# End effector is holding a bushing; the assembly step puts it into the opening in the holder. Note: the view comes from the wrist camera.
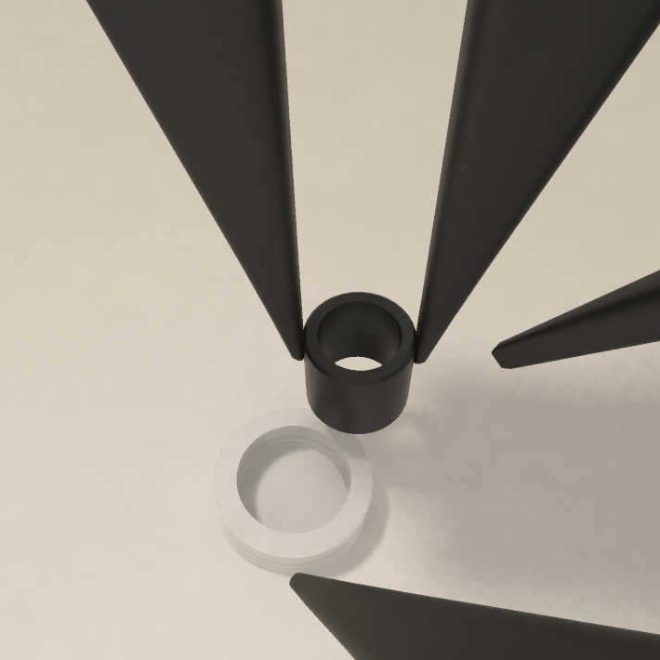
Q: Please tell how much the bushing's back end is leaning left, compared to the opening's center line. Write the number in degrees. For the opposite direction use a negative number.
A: 5
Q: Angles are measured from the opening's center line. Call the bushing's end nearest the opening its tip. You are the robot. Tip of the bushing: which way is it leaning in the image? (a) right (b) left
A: a
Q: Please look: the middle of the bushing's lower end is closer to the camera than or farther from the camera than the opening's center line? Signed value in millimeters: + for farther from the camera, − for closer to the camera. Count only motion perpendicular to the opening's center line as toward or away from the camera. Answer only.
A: 17.9
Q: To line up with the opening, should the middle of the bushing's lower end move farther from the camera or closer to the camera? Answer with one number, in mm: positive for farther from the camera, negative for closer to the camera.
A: -17.9
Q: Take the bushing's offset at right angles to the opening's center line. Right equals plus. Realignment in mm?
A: -10.9 mm
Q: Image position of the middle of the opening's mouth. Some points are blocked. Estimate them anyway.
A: [294, 477]
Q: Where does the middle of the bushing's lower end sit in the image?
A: [357, 388]
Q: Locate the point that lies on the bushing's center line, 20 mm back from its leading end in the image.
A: [359, 337]
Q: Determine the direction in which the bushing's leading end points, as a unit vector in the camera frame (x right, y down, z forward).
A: [-0.01, 0.57, 0.82]
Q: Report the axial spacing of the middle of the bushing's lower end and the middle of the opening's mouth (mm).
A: 12.7 mm
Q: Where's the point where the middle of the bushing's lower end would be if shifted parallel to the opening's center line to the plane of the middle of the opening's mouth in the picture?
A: [351, 414]
